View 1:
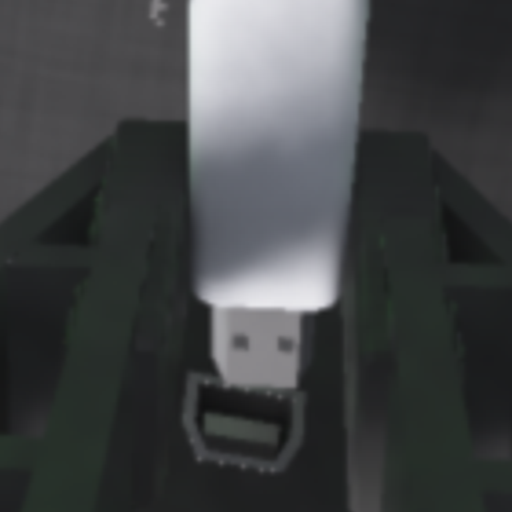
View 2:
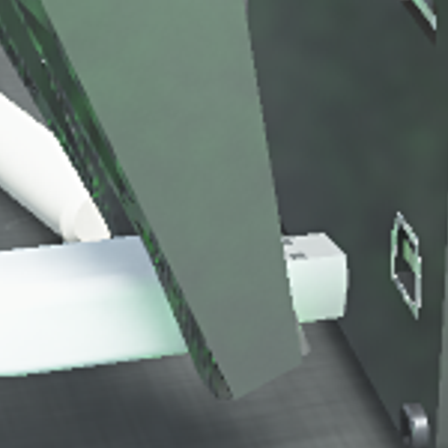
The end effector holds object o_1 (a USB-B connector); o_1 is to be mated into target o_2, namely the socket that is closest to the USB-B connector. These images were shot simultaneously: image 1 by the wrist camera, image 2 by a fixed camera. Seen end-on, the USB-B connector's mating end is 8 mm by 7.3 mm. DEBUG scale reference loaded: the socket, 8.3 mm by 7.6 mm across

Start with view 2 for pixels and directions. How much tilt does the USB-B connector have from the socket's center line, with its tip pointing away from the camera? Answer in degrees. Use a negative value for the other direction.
11
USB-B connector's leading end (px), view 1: (262, 352)
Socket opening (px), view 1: (243, 422)
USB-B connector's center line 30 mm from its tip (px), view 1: (275, 88)
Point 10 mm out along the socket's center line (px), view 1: (265, 341)
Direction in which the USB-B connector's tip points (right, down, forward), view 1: [-0.01, 0.66, 0.75]
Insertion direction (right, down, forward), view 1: [-0.17, 0.72, 0.68]
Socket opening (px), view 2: (406, 262)
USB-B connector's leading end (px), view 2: (333, 272)
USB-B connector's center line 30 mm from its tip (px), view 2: (88, 303)
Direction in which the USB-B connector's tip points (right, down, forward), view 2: [0.95, -0.14, 0.28]
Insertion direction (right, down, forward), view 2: [0.98, -0.14, 0.10]
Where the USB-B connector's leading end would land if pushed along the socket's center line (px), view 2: (406, 262)
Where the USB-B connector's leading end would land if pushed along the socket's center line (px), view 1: (243, 422)
